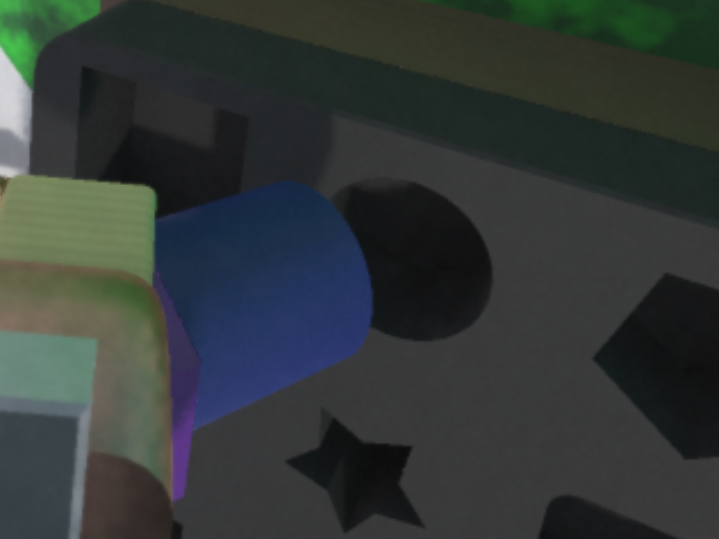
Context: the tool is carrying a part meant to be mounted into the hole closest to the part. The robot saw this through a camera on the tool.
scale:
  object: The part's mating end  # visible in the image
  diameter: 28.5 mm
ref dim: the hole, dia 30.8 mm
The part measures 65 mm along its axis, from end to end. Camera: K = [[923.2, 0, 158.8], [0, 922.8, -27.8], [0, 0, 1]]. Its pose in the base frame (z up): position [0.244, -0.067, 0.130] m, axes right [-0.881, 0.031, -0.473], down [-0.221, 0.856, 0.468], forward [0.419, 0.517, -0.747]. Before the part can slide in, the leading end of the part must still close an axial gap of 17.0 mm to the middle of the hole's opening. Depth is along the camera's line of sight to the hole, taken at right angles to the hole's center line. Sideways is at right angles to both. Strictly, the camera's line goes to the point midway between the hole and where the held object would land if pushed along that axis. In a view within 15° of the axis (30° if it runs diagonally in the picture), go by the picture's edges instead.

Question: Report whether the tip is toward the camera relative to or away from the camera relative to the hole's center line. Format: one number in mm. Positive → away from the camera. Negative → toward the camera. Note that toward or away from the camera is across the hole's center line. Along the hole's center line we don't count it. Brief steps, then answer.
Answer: Tip at (305,269), hole at (399,260)
Gap along the axis ≈ 17.0 mm
Pushed straight in, it lands at (337,219)
Its miss has a component of 2.5 px toward the camera
Scale that way ≈ 4.82 px/mm
Offset = 2.5 / 4.82 = 0.5 mm
Answer: -0.5
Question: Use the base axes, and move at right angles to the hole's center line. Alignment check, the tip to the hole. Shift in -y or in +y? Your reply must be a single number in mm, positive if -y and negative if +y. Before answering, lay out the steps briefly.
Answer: Move right ≈ 12.1 mm, along [-0.96, 0.26, 0.06]
Move away from the camera ≈ 0.5 mm, along [0.26, 0.94, 0.24]
y: 12.1 × 0.26 + 0.5 × 0.94 = 3.6 mm
Answer: -3.6
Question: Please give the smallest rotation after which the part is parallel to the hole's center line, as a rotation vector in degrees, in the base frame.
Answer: [0, -27, -7]
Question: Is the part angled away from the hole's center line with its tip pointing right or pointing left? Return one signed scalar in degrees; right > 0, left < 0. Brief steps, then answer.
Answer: Tip at (305,269)
20 mm back along its center line: (206,307)
If it were straight, that would be at (258,342)
The difference has a component of 65.0 px left
At about 7.12 px/mm, that's 65.0 / 7.12 = 9.1 mm
Its tail end leans asin(9.1 / 20) = 27° that way, so its tip points right
Answer: 27
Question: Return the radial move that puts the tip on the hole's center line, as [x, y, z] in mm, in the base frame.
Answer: [-11.6, 3.6, 0.9]
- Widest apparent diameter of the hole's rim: 191 px
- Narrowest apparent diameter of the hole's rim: 149 px
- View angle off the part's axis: 52°
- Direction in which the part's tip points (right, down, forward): [0.83, -0.10, 0.56]
